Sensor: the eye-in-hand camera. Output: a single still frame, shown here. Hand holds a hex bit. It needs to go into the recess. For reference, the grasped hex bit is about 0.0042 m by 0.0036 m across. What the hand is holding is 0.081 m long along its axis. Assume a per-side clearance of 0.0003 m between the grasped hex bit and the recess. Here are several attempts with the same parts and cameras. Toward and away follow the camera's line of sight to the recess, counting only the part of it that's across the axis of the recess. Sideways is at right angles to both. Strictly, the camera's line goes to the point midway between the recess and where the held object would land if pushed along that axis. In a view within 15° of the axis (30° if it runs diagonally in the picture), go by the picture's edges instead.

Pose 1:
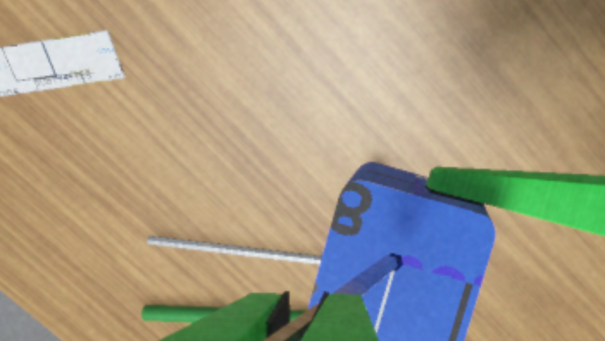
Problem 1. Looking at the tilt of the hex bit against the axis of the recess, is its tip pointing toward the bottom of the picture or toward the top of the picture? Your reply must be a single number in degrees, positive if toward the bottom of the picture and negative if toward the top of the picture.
3.2

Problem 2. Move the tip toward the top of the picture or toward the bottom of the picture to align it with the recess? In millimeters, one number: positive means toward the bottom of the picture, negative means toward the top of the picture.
2

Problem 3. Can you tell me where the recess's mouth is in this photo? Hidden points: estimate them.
(393, 262)

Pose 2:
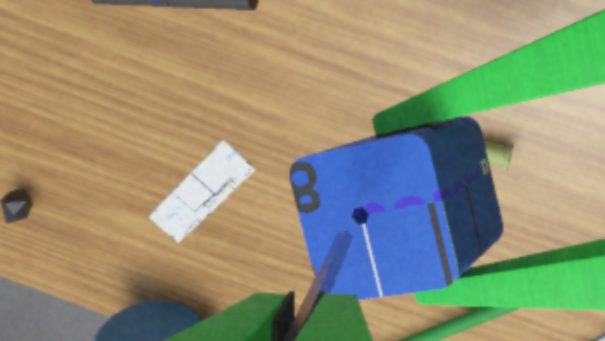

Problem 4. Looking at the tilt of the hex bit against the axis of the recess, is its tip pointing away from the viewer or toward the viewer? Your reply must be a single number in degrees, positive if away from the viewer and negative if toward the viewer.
17.7

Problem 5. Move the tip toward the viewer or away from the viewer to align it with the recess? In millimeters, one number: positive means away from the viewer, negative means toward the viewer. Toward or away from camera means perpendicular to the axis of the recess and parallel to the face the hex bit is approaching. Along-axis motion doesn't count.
0

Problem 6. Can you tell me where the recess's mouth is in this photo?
(360, 215)

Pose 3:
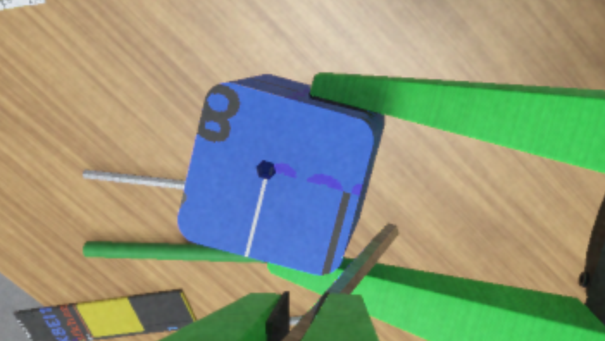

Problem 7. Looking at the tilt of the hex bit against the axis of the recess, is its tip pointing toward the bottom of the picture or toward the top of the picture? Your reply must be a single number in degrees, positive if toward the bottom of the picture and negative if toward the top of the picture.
-2.2

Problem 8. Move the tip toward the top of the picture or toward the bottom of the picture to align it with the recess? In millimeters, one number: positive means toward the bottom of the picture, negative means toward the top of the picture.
-14

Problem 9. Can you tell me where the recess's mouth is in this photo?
(265, 170)

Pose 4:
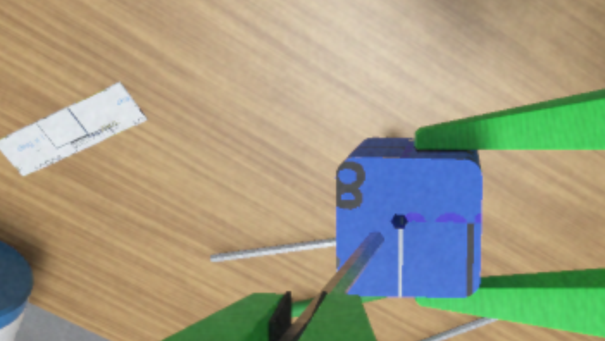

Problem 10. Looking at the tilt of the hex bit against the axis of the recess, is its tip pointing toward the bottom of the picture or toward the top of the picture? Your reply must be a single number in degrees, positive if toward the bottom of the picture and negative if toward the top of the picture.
0.0

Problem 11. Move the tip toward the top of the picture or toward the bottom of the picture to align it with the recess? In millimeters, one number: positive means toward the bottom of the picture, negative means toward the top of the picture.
3

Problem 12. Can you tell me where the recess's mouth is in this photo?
(399, 221)

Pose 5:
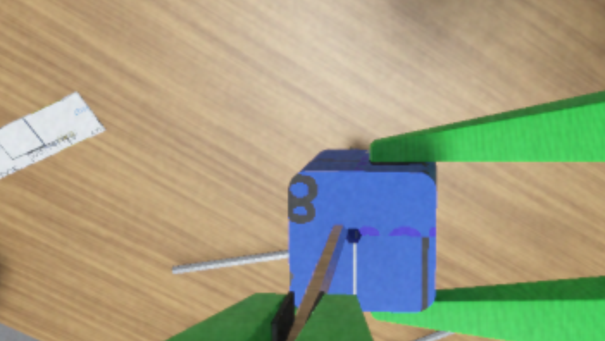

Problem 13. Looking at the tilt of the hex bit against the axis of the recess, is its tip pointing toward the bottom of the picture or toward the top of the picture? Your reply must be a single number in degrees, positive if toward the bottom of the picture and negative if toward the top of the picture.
-2.1

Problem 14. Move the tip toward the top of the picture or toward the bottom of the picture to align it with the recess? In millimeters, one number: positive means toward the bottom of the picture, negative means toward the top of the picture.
7

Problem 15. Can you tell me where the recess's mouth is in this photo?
(353, 235)

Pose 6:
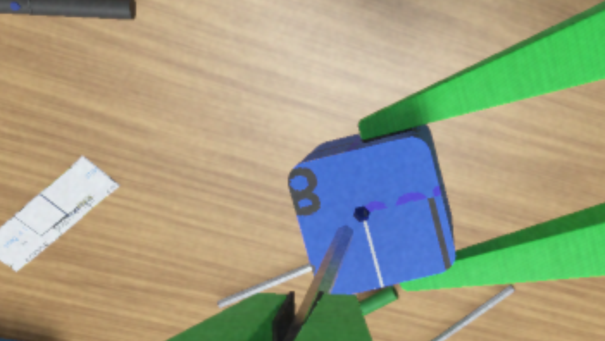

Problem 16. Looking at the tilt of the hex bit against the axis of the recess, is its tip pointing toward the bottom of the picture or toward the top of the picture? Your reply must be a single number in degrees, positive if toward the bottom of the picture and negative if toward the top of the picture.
-1.4

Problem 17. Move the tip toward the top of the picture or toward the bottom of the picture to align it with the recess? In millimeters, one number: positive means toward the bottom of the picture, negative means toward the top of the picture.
2

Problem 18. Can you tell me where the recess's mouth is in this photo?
(361, 214)

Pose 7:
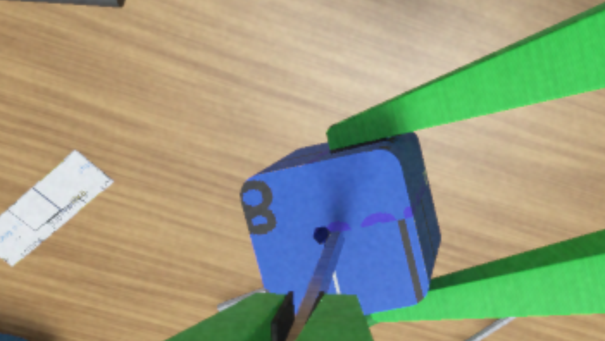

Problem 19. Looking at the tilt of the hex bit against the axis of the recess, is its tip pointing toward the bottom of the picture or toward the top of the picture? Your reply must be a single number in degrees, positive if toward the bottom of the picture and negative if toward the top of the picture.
0.8

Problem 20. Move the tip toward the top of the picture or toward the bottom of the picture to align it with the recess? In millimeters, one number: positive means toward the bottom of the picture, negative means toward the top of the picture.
0

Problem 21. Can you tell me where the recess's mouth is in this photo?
(322, 235)

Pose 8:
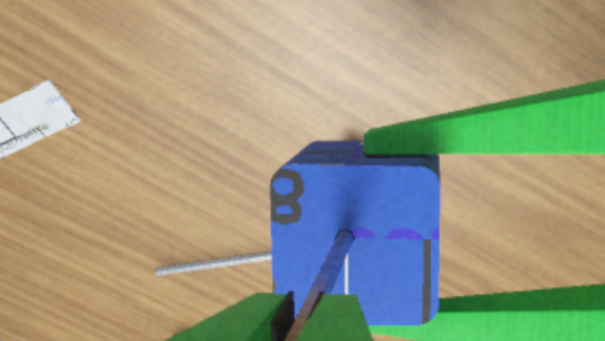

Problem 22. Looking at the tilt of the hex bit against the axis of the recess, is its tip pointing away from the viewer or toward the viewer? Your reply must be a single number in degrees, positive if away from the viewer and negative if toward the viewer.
0.0

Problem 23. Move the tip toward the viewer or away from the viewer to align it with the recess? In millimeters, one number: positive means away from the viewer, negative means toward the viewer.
0

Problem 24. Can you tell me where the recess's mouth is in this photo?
(344, 238)
